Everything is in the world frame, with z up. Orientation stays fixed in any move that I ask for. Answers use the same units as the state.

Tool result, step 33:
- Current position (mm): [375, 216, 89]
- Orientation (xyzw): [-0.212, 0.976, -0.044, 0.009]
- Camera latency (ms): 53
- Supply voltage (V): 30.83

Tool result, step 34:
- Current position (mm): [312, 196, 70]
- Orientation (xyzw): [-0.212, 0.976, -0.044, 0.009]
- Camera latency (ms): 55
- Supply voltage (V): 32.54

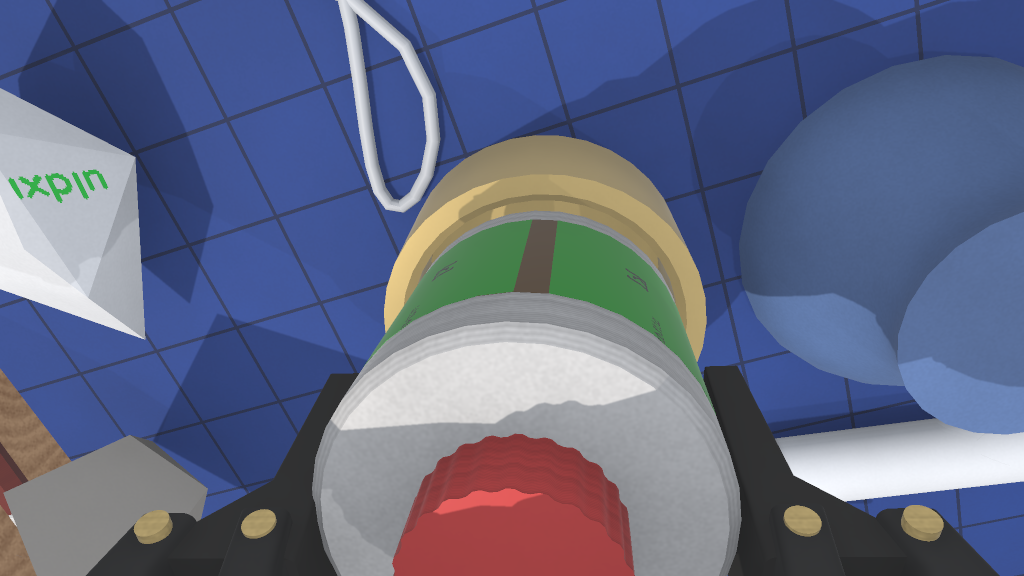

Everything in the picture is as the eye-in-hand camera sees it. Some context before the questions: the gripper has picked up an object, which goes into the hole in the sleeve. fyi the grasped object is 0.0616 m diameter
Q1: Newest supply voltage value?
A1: 32.54 V
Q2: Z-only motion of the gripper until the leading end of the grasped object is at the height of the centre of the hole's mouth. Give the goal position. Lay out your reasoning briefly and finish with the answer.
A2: Now at [312, 196, 70]
Move by [0, 0, -4]
x: 312 + 0 = 312
y: 196 + 0 = 196
z: 70 - 4 = 66
Answer: [312, 196, 66]
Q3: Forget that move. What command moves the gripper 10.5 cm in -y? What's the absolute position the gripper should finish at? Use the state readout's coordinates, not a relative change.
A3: [312, 91, 70]
